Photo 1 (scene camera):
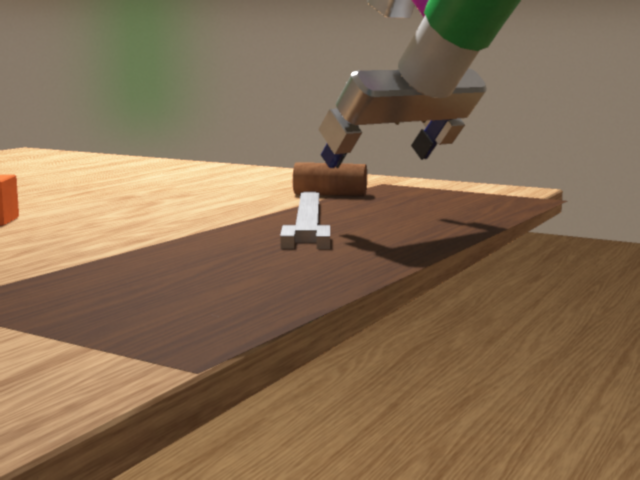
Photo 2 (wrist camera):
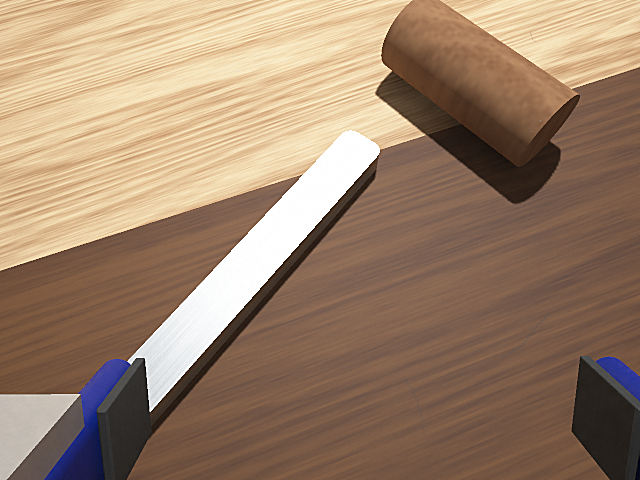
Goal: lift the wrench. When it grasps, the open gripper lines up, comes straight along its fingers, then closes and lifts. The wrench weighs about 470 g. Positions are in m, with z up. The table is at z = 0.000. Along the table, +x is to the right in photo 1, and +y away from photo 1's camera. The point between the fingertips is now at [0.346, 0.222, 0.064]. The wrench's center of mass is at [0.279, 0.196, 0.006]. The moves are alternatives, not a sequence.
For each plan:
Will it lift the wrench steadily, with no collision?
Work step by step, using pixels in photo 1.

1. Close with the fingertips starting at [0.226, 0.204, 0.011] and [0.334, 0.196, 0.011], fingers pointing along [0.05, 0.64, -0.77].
Open fingertips: [254, 212] and [364, 214]
Their height above the table: 0.011 m
Way in: clear.
The fingers overlap it by 0.009 m from their tips.
Width at the pads: 0.019 m
Once gripped, the pads press on it about 5° from head-on.
Weight: about 470 g
Center of mass: [307, 219]
The pads can hold that.
Answer: Yes.

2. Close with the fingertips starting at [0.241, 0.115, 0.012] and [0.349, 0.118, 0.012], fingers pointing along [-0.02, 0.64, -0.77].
Open fingertips: [264, 229] and [385, 229]
Their height above the table: 0.012 m
Way in: clear.
The fingers overlap it by 0.008 m from their tips.
Width at the pads: 0.043 m
Once gripped, the pads press on it head-on.
Weight: about 470 g
Center of mass: [307, 219]
That's more twist than the pads can resist.
Answer: No.

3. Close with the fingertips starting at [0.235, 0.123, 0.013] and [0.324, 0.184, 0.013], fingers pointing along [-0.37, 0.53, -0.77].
Open fingertips: [257, 226] and [354, 214]
Their height above the table: 0.013 m
Way in: clear.
The fingers overlap it by 0.006 m from their tips.
They meet a corner or a slope.
That's too steep for friction to hold.
Answer: No.

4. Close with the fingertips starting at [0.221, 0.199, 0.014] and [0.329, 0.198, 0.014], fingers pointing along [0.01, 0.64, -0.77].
Open fingertips: [248, 210] and [359, 210]
Their height above the table: 0.014 m
Way in: clear.
The fingers overlap it by 0.005 m from their tips.
Width at the pads: 0.019 m
Once gripped, the pads press on it head-on.
Weight: about 470 g
Center of mass: [307, 219]
The pads can hold that.
Answer: Yes.

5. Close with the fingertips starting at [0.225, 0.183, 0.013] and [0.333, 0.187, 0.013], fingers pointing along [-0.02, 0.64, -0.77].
Open fingertips: [251, 214] and [363, 213]
Their height above the table: 0.013 m
Way in: clear.
The fingers overlap it by 0.007 m from their tips.
Width at the pads: 0.019 m
Once gripped, the pads press on it head-on.
Weight: about 470 g
Center of mass: [307, 219]
The pads can hold that.
Answer: Yes.
